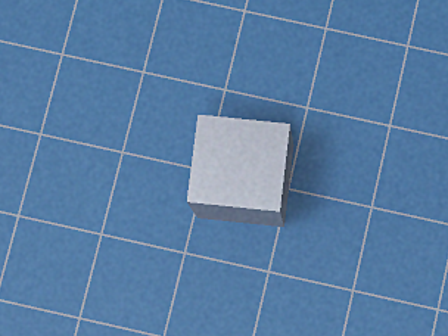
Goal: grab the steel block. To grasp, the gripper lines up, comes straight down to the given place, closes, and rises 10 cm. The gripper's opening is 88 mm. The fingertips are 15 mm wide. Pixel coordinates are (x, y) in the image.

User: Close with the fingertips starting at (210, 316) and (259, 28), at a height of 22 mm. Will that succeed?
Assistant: Yes.
